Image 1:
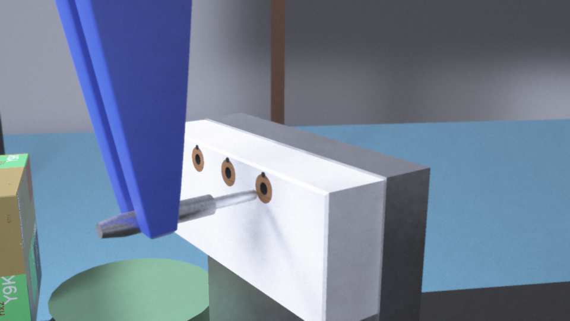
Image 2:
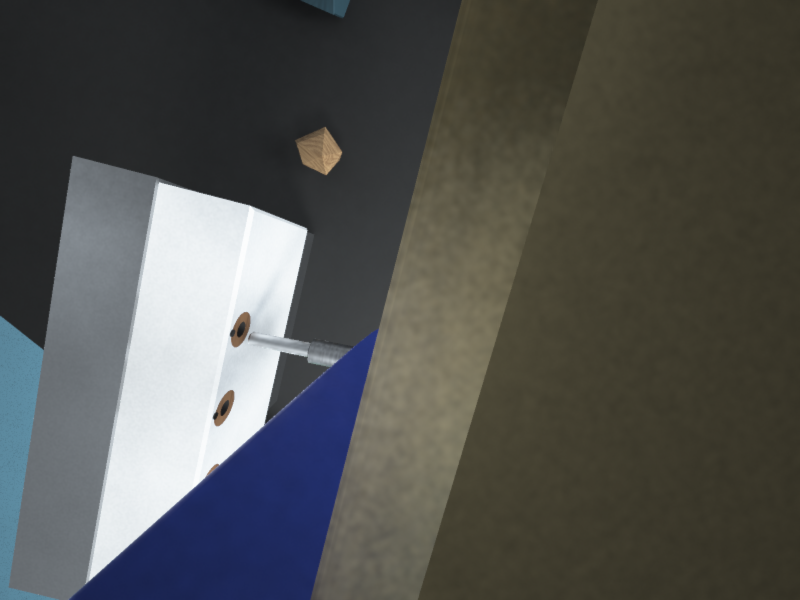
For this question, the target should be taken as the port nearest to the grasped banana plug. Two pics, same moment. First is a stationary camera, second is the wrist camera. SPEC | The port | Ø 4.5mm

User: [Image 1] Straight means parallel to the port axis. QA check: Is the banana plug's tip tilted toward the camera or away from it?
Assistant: The tip is tilted 3° away from the camera.
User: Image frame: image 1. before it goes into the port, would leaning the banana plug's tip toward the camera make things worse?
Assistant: no
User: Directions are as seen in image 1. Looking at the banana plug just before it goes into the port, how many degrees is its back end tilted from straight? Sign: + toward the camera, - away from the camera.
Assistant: +3°
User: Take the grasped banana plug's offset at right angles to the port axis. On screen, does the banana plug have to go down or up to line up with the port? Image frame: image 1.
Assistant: Up
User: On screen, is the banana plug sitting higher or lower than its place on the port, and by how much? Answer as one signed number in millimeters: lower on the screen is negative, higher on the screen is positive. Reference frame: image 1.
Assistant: -1.1 mm
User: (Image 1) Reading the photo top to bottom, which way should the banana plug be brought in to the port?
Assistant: Toward the top
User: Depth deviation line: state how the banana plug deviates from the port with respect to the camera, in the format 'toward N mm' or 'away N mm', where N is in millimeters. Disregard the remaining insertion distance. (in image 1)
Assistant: away 3.1 mm
